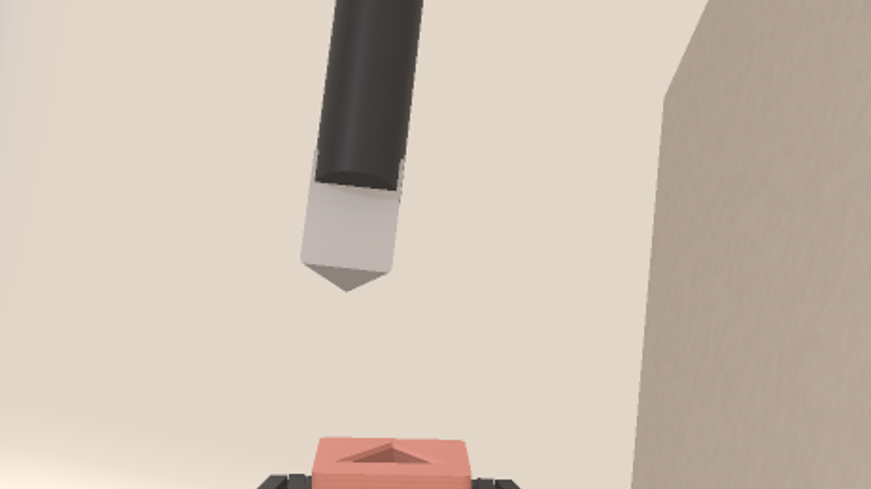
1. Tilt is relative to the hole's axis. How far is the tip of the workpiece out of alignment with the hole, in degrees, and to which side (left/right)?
5 degrees, left
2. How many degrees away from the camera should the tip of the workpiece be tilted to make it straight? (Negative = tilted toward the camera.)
25°
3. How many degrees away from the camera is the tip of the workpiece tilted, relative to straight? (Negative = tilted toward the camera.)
-25°
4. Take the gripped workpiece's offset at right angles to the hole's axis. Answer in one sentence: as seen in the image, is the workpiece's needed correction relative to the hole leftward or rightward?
Its needed correction is rightward.
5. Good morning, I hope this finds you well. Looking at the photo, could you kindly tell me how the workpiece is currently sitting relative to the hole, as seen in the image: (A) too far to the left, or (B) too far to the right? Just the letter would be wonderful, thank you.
A
